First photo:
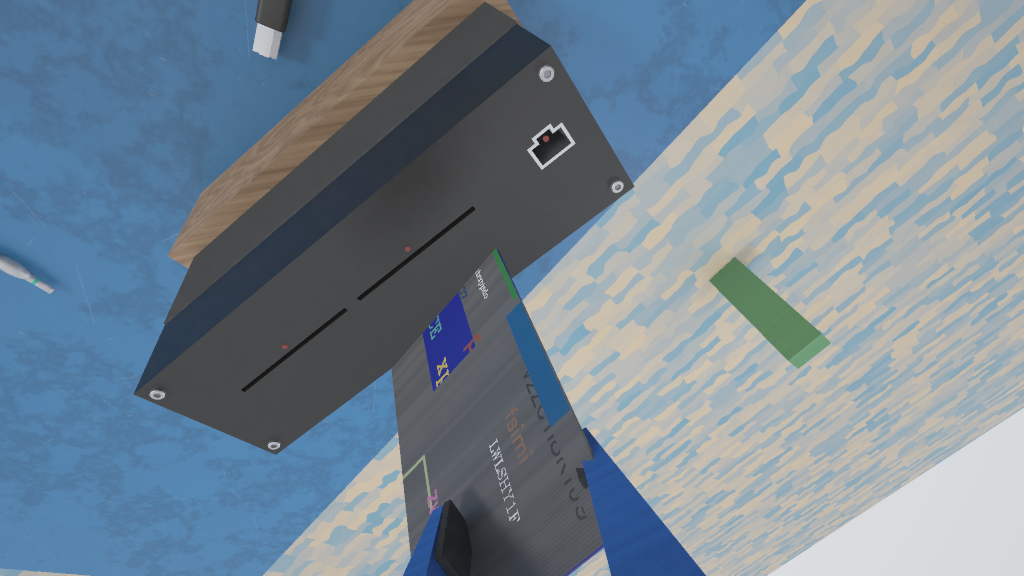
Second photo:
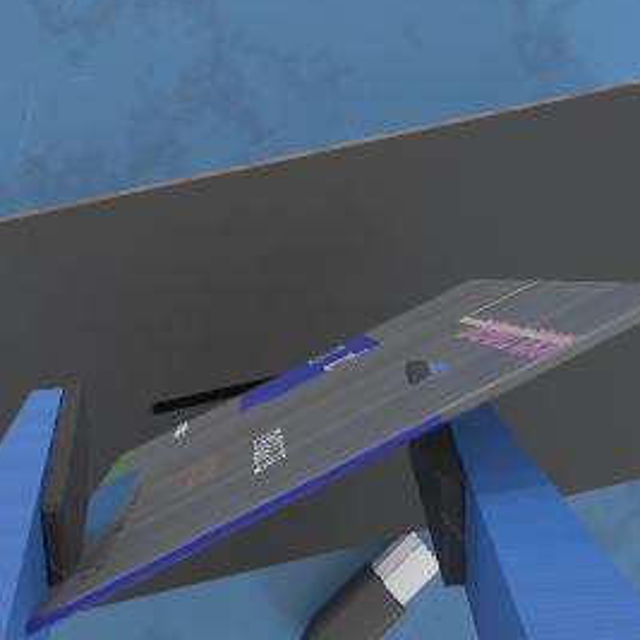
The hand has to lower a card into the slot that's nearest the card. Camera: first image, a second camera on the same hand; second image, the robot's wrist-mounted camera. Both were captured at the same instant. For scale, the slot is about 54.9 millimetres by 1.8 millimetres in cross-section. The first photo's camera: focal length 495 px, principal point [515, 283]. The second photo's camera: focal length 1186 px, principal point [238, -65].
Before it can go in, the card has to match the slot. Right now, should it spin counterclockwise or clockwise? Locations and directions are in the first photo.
clockwise
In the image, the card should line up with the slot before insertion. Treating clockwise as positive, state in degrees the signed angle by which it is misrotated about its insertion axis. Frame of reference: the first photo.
-13.2°
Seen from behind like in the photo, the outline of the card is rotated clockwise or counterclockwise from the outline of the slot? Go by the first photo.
counterclockwise
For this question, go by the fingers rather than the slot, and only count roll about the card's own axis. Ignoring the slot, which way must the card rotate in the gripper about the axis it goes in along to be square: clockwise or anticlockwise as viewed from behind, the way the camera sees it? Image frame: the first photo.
clockwise
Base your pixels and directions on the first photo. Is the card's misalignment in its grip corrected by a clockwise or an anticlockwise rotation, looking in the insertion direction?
Clockwise
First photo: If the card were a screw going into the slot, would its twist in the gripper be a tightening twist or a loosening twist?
It would be a loosening twist of 21.6 degrees.
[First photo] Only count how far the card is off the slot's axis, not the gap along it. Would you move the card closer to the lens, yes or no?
Yes
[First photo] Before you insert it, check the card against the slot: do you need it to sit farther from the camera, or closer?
Closer
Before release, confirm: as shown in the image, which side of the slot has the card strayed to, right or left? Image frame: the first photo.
Right
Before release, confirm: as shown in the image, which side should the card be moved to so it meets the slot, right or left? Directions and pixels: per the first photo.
Left
